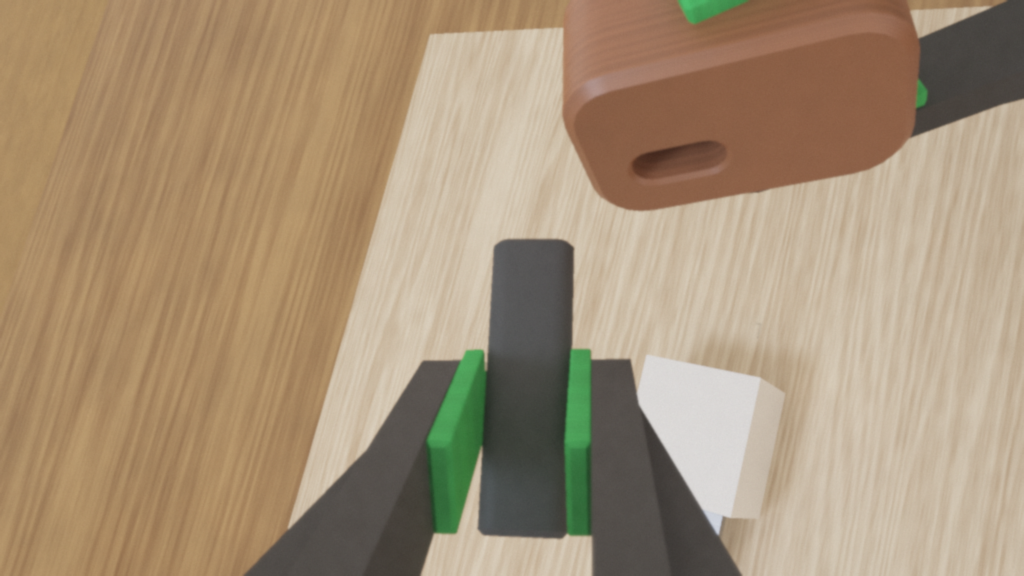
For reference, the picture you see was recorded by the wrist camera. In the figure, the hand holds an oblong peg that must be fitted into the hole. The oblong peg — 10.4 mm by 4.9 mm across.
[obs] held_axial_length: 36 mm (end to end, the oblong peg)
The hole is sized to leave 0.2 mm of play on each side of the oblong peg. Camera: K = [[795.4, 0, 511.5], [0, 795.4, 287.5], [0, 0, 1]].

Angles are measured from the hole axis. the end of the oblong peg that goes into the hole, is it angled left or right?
right
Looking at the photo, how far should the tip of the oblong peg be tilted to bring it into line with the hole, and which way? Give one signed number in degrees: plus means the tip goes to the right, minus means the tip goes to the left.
-2°
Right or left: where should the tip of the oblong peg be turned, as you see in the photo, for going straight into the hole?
left
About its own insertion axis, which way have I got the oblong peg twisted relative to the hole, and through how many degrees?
Clockwise, through 15 degrees.
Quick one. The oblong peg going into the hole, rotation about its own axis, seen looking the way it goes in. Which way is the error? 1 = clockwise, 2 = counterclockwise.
1
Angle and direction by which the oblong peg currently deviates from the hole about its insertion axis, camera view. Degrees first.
15° clockwise
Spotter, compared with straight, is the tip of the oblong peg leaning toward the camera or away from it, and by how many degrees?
Toward the camera, 11°
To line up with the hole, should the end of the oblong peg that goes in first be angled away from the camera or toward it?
away
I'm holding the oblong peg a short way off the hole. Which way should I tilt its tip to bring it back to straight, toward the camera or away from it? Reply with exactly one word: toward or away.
away
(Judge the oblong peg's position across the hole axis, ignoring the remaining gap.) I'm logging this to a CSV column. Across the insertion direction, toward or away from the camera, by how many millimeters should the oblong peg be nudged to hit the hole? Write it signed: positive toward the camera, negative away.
12.4
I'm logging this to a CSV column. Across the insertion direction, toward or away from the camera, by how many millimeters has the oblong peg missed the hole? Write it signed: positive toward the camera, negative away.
-12.4
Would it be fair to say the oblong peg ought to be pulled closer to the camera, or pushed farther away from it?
pulled
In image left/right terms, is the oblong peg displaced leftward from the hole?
Yes
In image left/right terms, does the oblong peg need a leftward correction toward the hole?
No
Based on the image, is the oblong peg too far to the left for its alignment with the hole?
Yes
